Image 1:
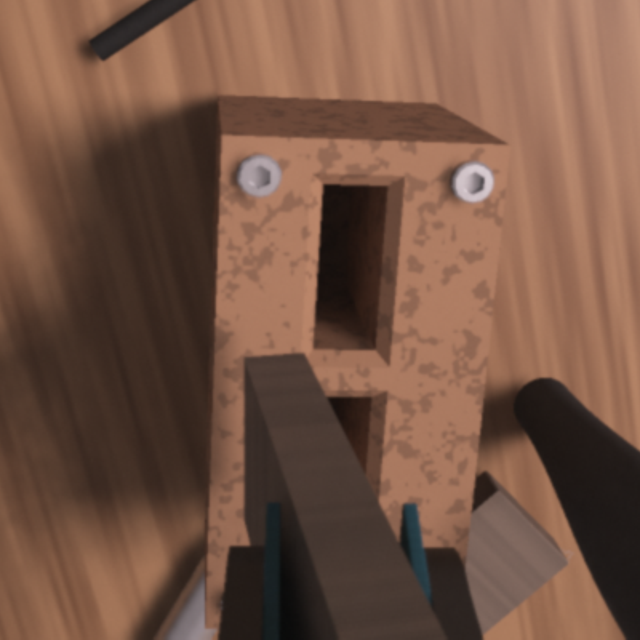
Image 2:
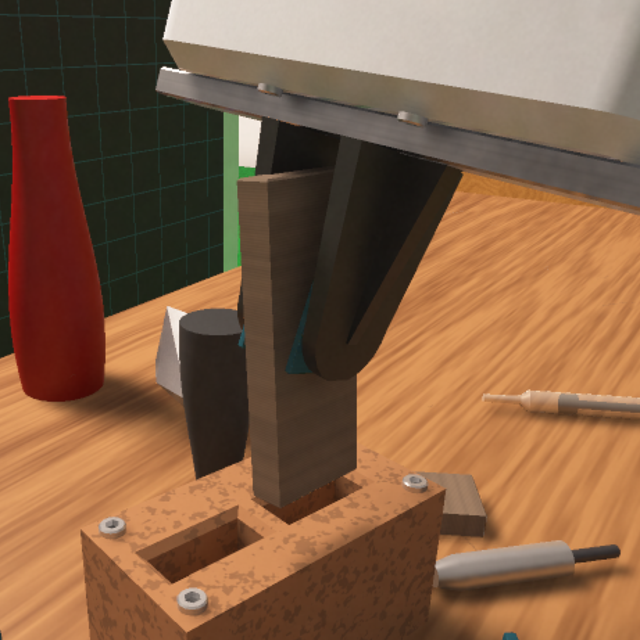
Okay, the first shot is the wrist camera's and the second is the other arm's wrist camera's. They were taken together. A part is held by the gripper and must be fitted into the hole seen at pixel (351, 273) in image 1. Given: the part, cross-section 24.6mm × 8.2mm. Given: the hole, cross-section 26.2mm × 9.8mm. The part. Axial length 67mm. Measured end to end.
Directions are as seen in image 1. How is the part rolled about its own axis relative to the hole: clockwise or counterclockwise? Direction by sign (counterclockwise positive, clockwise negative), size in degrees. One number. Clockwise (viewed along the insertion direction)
2
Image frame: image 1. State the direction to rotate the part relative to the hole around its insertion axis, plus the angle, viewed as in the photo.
clockwise, 2°
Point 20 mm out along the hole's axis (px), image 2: (206,465)
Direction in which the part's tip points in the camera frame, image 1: [-0.19, -0.23, 0.95]
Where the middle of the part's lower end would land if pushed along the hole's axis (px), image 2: (303,535)
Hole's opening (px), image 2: (206,541)
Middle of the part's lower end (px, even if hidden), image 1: (273,436)
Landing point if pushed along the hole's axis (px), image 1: (266,389)
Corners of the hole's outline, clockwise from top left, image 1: (324,187), (390,188), (377,355), (314,355)
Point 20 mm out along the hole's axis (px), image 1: (376,325)
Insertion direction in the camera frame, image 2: [0.01, 0.92, 0.39]
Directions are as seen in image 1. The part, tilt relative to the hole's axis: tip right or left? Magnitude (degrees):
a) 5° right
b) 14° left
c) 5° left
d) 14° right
c
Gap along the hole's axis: 14.1 mm
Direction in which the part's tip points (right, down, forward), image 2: [0.06, 0.95, 0.32]
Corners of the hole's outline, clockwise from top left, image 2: (146,553), (237,511), (264,530), (171,576)
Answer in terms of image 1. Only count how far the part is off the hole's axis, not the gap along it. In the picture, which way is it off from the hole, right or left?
left
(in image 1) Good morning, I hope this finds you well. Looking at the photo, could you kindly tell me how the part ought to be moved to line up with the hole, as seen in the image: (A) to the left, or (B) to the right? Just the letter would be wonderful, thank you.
B
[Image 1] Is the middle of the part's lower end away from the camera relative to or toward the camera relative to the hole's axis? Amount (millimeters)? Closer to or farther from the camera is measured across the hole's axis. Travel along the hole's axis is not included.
Away, 14.2 mm
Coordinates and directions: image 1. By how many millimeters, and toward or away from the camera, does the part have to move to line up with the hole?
14.2 mm toward the camera.
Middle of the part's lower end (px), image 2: (306,483)
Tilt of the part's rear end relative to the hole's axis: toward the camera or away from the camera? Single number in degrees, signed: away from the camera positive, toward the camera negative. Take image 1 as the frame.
2
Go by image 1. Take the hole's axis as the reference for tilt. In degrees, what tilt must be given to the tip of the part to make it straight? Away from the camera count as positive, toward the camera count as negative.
+2°
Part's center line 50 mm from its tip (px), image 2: (300,260)
